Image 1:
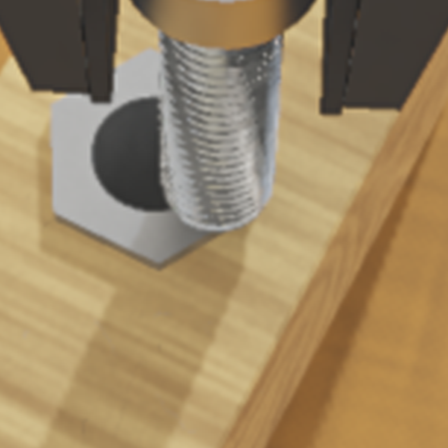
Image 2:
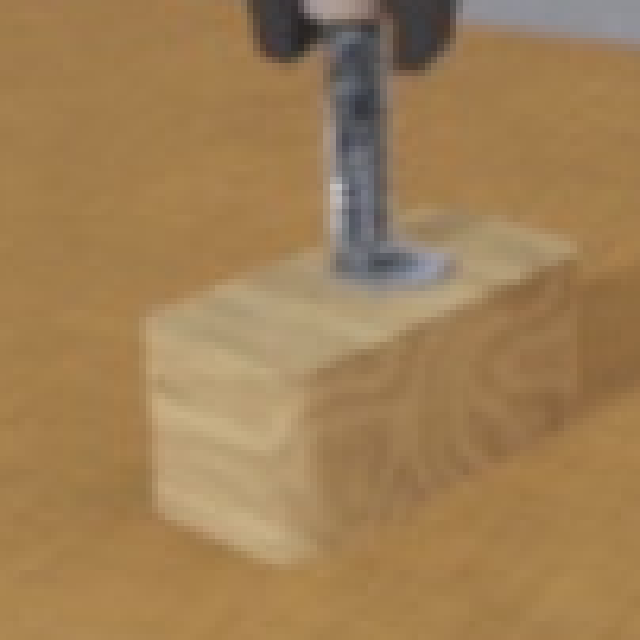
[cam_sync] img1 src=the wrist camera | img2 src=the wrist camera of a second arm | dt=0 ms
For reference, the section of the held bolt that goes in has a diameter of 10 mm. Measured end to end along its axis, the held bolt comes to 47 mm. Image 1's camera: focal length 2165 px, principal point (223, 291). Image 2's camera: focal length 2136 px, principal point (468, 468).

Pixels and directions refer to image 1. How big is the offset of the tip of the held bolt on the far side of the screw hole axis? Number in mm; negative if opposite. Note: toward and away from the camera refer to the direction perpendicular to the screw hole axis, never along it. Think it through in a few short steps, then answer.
Image 1: tip at (217, 183), screw hole at (154, 153)
Image 2: tip at (359, 246), screw hole at (388, 262)
Let g be the gap along the axis, d the offset away from image 1's camera, and s the offset to the right in image 1
s ≈ 5.7 mm
In image 1 it looks -2.8 mm out along the axis: 0.42 g + 0.91 d - 0.03 s = -2.8
In image 2 it looks 2.8 mm out along the axis: 0.94 g - 0.34 d + 0.09 s = 2.8
Solving: g = 1.2 mm, d = -3.4 mm
So: -3.4
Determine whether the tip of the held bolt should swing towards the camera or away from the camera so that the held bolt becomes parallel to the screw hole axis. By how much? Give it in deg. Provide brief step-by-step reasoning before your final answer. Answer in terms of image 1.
If it were straight, the held bolt would be seen about 24° from end-on
It's seen about 25° from end-on
Its rear end leans 25 - 24 = 1° away from the camera, so its tip points towards the camera
So: 1 deg away
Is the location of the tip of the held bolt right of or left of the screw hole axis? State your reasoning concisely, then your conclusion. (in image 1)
Tip at (217, 183), screw hole at (154, 153)
Gap along the axis ≈ 1.2 mm
Pushed straight in, it lands at (217, 188)
Its miss has a component of 63.4 px right
Scale that way ≈ 11.14 px/mm
Offset = 63.4 / 11.14 = 5.7 mm
So: Right
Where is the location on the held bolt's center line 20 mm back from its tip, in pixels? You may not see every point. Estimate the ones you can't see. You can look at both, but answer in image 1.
(220, 77)
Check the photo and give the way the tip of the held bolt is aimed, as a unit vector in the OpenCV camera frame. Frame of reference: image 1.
[-0.01, 0.37, 0.93]
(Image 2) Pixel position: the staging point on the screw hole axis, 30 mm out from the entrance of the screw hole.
(385, 79)
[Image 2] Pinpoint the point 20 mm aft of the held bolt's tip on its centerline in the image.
(356, 126)
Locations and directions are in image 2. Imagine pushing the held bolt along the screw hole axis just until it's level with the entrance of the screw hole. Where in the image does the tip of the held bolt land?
(359, 252)
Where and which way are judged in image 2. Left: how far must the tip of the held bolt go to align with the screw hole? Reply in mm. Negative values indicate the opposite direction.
-4.6
